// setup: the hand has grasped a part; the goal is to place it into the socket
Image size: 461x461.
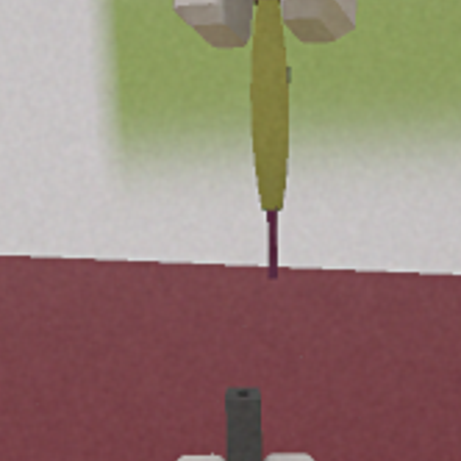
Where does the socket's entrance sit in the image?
(242, 393)
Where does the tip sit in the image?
(273, 279)
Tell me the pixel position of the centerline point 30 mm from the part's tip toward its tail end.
(269, 46)
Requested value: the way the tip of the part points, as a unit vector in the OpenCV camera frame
[0.02, 1.00, 0.02]
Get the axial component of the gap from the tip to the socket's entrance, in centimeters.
1.3 cm
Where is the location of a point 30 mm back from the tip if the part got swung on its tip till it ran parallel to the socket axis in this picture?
(268, 44)
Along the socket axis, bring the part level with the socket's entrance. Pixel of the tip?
(275, 381)
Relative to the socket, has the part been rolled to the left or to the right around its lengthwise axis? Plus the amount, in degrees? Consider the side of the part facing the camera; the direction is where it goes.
Hard to tell from this view: somewhere between 34.0° left and 1.0° right. I'd look again from closer, or from another side.
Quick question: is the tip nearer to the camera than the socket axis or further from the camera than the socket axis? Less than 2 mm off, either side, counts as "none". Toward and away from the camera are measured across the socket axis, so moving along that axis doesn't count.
Further
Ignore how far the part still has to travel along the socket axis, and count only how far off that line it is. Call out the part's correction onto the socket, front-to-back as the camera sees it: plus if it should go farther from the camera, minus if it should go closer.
-8 mm
